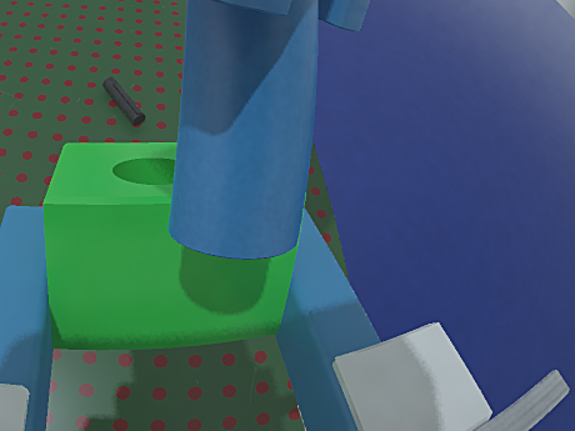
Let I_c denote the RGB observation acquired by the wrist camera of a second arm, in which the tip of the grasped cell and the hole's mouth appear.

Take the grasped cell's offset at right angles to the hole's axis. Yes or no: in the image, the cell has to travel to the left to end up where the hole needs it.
Yes
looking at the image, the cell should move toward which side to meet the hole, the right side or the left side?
the left side
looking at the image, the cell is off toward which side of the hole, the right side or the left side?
the right side
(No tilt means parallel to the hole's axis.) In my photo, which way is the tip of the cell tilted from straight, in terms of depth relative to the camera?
Toward the camera
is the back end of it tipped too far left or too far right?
right
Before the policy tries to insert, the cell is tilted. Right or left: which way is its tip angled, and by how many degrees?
Left, 3 degrees
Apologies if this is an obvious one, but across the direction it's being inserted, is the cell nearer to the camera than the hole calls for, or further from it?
nearer
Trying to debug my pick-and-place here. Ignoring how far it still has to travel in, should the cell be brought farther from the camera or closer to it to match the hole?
Farther
